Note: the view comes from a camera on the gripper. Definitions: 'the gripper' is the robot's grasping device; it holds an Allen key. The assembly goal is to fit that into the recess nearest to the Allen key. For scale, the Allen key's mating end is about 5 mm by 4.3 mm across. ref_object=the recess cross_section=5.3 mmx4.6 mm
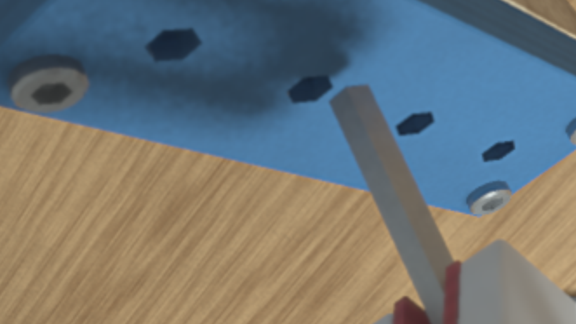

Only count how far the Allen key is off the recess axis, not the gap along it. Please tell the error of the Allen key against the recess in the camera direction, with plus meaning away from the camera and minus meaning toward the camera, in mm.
-2 mm
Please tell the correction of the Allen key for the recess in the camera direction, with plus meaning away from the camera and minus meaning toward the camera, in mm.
+2 mm
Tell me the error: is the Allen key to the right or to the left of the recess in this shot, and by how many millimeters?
To the right, 3 millimeters
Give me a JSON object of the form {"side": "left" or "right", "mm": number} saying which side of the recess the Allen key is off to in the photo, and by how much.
{"side": "right", "mm": 3}
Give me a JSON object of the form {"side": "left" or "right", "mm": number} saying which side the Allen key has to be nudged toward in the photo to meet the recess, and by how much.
{"side": "left", "mm": 3}
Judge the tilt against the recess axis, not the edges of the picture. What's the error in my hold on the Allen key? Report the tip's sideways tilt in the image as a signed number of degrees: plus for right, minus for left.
-3°
